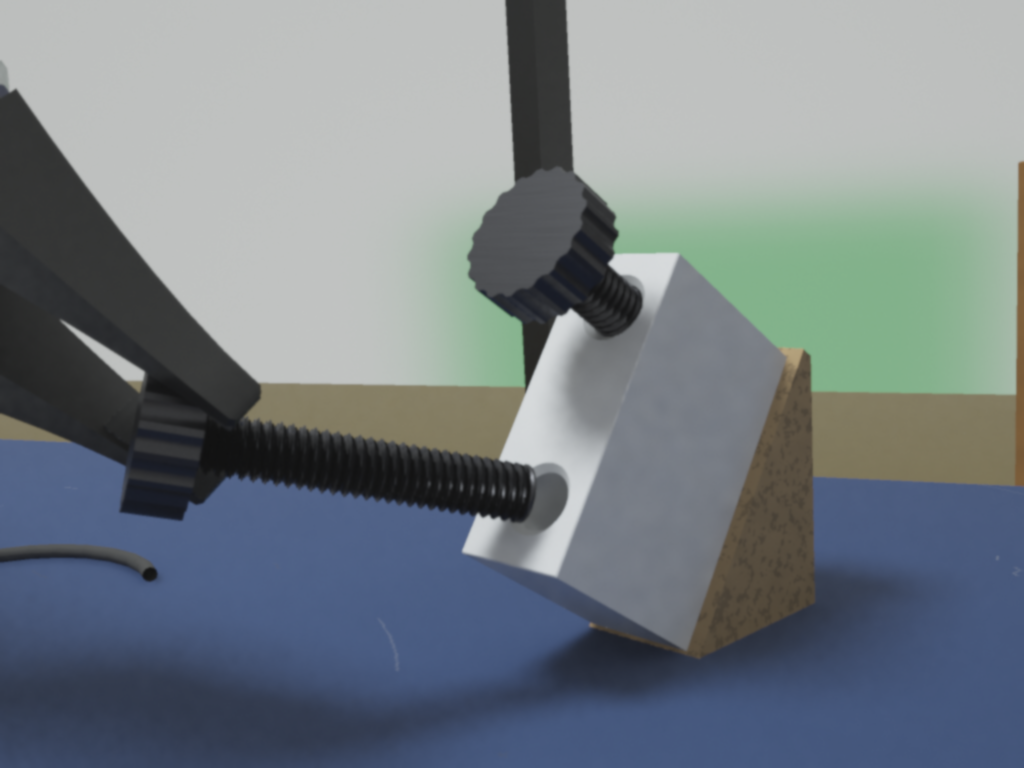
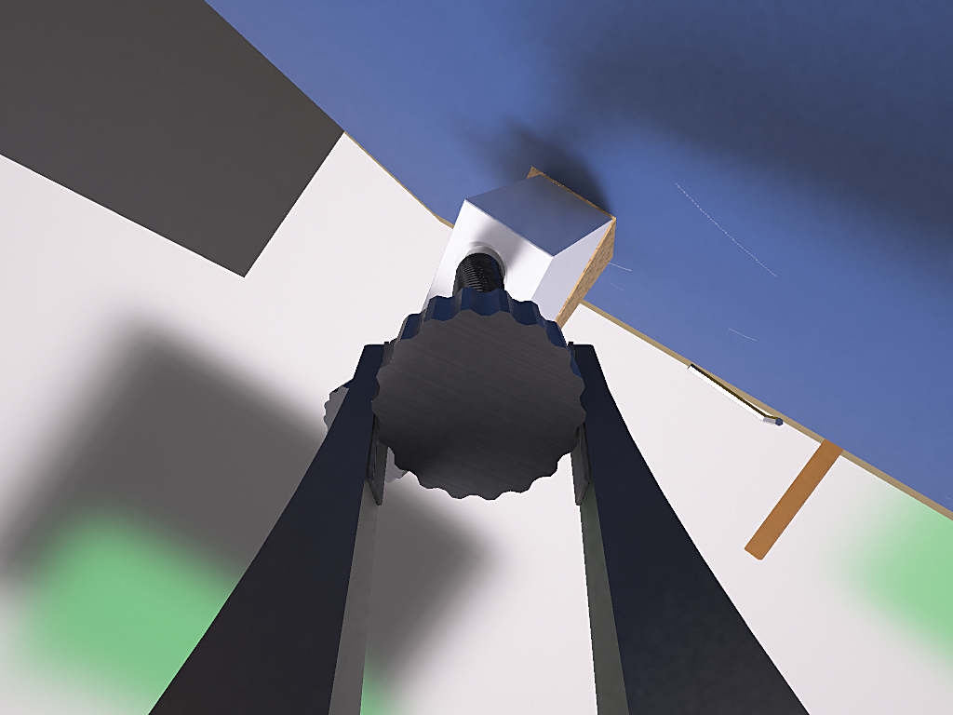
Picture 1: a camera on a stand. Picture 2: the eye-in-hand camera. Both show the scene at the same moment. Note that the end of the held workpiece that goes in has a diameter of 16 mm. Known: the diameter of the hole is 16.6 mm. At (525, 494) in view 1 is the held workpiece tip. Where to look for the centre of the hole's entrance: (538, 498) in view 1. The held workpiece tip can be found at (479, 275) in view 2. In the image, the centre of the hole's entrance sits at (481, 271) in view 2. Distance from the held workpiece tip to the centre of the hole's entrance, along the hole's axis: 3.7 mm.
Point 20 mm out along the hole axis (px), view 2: (449, 288)
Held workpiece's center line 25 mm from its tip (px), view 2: (479, 296)
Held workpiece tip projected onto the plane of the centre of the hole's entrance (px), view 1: (534, 499)

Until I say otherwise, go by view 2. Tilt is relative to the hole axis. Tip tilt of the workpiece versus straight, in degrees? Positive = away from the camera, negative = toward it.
+27°

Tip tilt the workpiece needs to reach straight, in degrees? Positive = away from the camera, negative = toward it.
-27°
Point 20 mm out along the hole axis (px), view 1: (489, 467)

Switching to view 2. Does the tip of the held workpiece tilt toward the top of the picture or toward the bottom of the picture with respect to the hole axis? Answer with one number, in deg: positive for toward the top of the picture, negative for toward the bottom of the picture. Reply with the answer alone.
+12

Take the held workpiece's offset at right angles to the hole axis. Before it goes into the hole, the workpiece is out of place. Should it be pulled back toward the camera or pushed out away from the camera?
Pushed out
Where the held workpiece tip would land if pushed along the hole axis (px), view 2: (484, 272)

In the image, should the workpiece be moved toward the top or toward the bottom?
Top

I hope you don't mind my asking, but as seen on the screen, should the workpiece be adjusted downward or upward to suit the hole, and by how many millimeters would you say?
Upward, 0.8 mm

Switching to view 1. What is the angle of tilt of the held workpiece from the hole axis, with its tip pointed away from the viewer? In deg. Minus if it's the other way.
-21

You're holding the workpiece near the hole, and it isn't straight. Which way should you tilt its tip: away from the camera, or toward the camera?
away

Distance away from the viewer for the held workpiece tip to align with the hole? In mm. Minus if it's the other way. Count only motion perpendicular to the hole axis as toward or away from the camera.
-1.1
